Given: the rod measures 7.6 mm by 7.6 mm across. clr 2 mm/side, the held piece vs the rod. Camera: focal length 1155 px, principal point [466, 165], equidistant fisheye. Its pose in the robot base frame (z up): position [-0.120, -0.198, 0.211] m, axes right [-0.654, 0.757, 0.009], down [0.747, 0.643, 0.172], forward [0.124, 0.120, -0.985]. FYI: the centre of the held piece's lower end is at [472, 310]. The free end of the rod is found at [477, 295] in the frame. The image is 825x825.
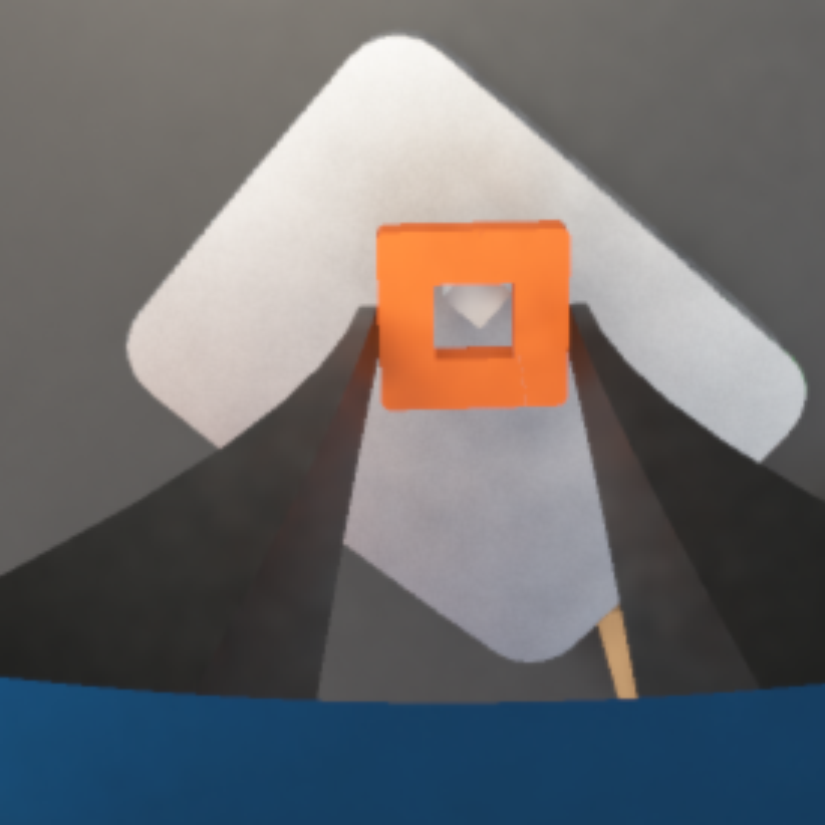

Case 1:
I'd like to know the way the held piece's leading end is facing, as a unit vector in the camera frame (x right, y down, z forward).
[-0.05, -0.23, 0.97]
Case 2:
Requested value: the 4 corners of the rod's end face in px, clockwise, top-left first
[475, 261], [512, 292], [480, 328], [442, 298]
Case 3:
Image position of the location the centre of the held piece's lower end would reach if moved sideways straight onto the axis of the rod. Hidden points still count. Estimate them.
[478, 303]
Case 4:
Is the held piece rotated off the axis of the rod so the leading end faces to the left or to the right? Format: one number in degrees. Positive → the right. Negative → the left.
-2
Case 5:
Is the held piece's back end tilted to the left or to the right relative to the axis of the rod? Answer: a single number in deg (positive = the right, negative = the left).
2
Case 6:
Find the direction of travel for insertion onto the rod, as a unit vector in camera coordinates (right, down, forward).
[-0.01, -0.17, 0.99]
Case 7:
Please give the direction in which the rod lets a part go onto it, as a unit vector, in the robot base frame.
[0.00, 0.00, -1.00]
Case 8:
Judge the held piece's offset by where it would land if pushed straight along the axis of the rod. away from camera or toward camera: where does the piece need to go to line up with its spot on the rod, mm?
toward camera, 1.1 mm
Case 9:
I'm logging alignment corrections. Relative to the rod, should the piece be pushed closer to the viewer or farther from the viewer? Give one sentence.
It should be pushed closer to the viewer.
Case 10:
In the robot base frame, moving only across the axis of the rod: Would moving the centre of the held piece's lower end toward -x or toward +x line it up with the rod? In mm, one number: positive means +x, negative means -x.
-1.4
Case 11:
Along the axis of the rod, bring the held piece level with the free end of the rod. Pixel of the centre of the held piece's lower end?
[471, 302]
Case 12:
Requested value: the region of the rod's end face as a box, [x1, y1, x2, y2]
[442, 261, 512, 328]
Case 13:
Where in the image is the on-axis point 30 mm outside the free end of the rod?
[481, 362]
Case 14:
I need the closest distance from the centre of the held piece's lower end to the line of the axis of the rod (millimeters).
1.4 mm
